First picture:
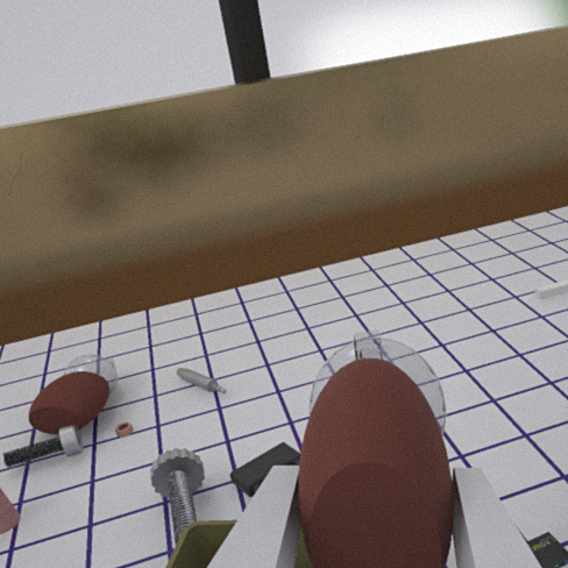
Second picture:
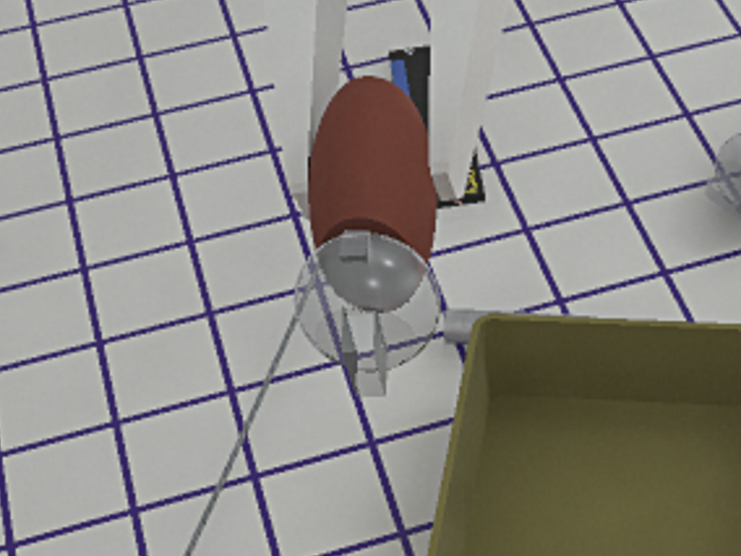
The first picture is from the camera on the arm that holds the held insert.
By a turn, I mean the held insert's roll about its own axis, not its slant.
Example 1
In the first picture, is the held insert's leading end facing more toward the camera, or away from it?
away

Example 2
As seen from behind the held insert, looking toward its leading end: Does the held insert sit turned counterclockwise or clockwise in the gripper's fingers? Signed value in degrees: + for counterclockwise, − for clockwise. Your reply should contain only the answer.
8
